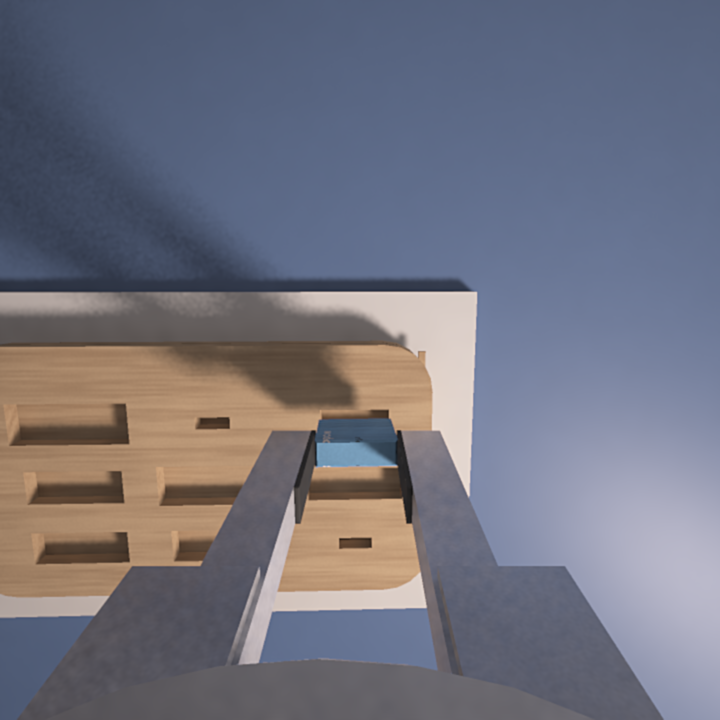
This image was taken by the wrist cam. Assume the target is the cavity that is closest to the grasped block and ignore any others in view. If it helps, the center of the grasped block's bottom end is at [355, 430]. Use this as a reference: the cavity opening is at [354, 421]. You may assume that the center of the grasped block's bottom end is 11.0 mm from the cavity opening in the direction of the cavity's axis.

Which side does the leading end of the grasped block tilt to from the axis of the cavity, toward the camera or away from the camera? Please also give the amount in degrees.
0°
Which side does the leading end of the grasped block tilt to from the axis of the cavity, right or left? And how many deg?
0°
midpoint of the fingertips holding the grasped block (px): [356, 444]
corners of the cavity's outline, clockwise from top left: [320, 410], [389, 409], [389, 433], [320, 434]
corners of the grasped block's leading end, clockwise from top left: [321, 420], [388, 419], [388, 439], [321, 440]
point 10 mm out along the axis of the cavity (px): [355, 429]
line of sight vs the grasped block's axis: 18°
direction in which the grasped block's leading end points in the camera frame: [-0.04, -0.17, 0.98]
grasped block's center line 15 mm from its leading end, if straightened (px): [355, 443]
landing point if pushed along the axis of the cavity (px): [354, 421]
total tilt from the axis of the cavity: 1°
